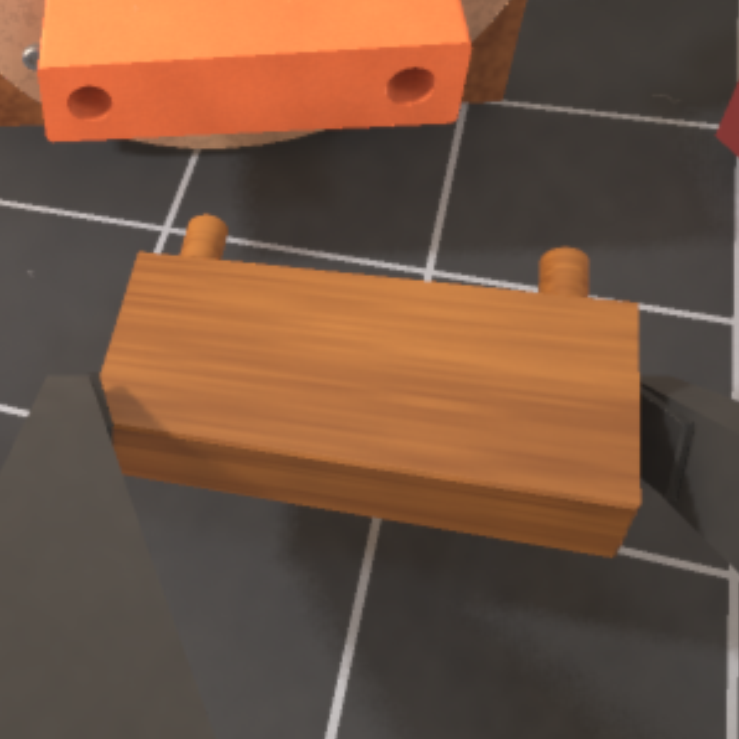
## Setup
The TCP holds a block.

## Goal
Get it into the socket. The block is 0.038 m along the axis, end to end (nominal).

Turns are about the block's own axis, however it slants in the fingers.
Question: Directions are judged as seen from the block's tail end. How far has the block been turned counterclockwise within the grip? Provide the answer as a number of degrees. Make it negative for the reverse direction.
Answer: 12
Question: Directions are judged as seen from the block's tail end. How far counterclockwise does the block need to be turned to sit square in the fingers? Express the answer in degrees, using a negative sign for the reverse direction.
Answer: -12
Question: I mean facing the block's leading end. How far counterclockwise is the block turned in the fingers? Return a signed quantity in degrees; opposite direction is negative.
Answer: -12
